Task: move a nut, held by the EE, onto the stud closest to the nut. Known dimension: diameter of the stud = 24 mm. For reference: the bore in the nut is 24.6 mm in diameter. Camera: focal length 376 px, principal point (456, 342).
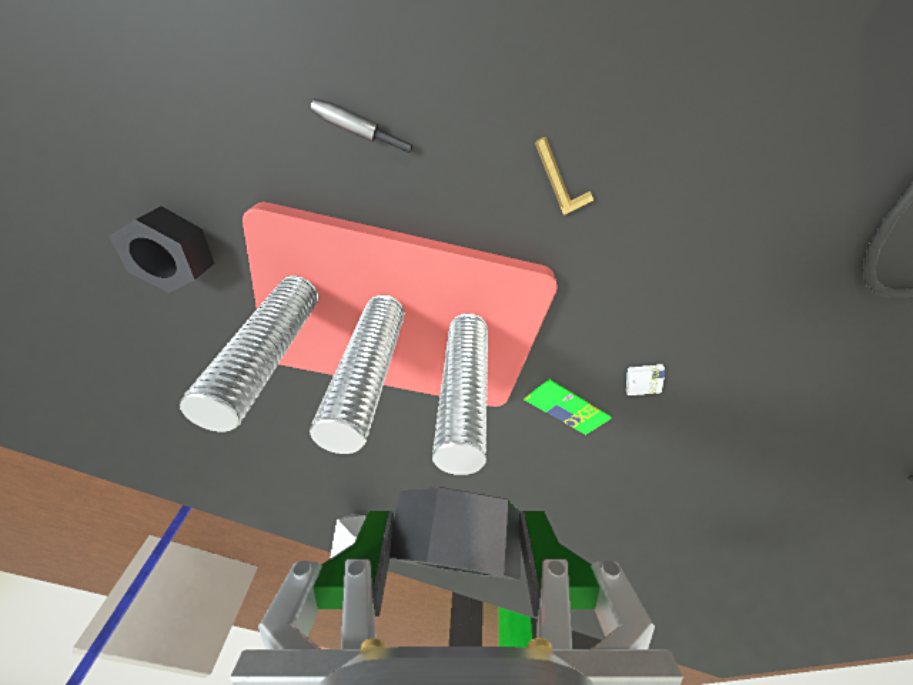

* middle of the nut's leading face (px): (462, 502)
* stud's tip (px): (458, 460)
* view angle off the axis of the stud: 57 degrees
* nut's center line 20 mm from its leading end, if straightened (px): (458, 564)
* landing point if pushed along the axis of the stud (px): (465, 442)
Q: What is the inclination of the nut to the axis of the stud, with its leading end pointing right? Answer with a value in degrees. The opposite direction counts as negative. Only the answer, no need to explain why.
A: 3
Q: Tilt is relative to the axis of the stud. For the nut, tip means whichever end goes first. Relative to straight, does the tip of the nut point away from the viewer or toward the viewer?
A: toward
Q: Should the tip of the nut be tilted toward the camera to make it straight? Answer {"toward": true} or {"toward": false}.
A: {"toward": false}
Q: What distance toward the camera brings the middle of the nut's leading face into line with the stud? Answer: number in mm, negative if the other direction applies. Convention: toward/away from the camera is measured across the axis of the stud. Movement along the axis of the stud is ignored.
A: -13.3
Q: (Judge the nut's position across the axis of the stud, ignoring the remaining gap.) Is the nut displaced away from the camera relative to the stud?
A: No
